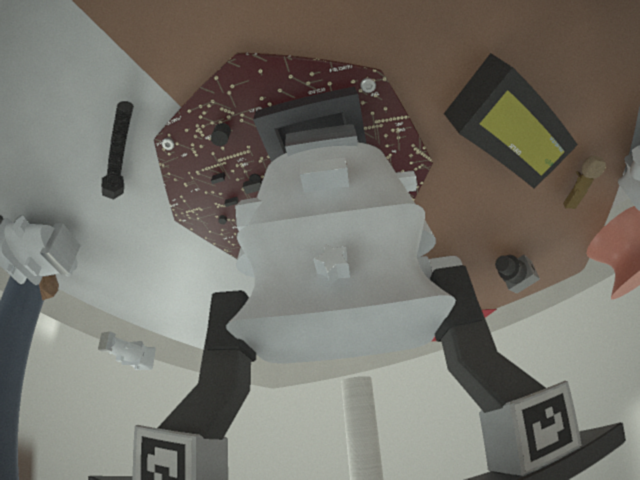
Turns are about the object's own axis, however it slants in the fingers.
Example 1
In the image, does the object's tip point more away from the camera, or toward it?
Away
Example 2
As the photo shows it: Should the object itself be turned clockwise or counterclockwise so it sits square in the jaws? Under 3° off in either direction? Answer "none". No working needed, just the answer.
none
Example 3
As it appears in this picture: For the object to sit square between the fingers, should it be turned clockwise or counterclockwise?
Clockwise
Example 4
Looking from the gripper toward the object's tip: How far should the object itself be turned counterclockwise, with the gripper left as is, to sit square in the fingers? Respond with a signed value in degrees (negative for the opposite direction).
-2
